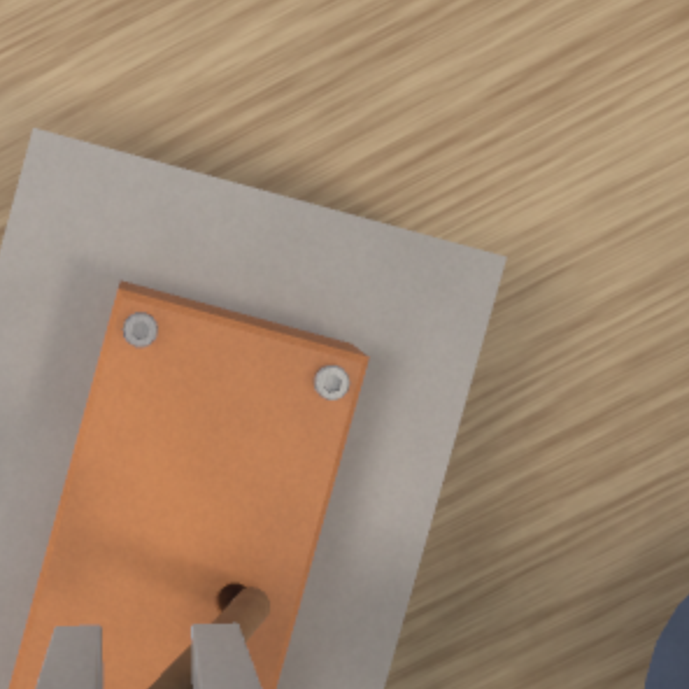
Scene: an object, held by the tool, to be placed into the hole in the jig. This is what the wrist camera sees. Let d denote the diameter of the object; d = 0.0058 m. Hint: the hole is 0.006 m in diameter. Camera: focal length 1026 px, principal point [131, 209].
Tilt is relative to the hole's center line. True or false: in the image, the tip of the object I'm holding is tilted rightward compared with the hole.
True

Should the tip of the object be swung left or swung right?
It should be swung left.

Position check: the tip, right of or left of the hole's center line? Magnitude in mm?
Right, 3.1 mm

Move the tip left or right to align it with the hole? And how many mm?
Left, 3.1 mm

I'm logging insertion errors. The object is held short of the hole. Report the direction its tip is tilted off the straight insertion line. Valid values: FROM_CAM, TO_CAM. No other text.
FROM_CAM

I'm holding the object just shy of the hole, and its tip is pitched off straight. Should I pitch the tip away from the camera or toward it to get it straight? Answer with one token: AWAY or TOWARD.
TOWARD
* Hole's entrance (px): [235, 601]
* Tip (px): [254, 603]
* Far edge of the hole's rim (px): [239, 618]
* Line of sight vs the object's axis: 24.8°
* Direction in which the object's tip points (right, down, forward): [0.39, 0.04, 0.92]
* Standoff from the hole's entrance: 1.1 mm
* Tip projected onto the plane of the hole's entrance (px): [253, 601]
